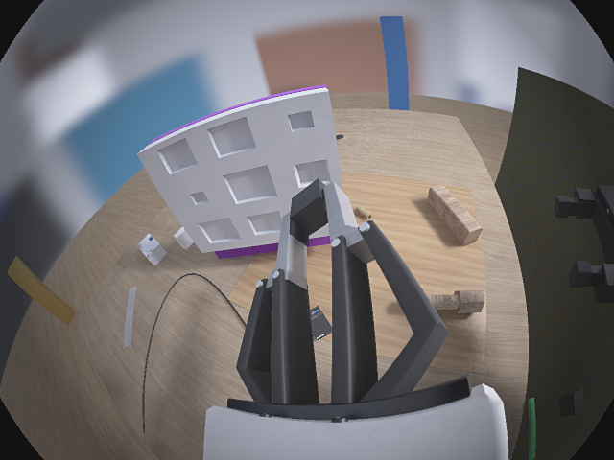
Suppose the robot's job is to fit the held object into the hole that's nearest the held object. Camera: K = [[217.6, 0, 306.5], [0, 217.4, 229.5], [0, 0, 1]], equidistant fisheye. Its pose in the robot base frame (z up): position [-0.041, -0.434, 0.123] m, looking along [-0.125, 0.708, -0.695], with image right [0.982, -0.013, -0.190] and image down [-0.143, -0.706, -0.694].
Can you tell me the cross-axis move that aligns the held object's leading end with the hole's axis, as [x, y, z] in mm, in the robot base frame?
[-0.2, 0.0, -4.3]
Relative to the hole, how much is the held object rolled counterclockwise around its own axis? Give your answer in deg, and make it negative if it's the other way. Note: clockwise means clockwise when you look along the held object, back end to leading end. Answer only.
30
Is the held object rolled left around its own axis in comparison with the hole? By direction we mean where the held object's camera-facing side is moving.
Yes
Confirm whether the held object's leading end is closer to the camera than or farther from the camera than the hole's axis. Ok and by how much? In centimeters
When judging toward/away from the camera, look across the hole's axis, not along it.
0.43 cm closer
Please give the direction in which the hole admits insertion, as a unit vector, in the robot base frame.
[0.00, 1.00, 0.00]
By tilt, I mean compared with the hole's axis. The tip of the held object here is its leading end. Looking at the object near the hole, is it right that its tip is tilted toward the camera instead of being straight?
No
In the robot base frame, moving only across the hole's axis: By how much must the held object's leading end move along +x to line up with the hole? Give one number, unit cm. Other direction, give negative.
-0.02
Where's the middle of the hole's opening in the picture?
(312, 173)
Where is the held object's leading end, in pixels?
(313, 197)
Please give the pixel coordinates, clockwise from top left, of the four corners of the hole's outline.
(295, 166), (325, 161), (328, 181), (300, 185)
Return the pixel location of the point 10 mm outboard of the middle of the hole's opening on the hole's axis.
(312, 179)
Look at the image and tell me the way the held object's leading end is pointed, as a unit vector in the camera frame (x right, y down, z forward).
[0.00, -0.64, 0.77]
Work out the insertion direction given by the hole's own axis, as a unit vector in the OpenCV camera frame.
[-0.01, -0.71, 0.71]
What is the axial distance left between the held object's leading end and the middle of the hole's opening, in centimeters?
4.17
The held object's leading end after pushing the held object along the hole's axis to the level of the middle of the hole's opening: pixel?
(311, 169)
